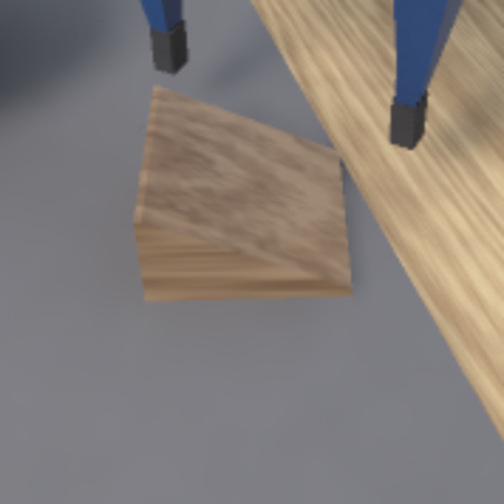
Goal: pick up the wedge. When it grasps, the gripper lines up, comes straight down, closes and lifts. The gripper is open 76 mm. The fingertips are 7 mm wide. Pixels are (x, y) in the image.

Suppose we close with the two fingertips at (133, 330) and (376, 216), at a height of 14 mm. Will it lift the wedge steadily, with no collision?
No.
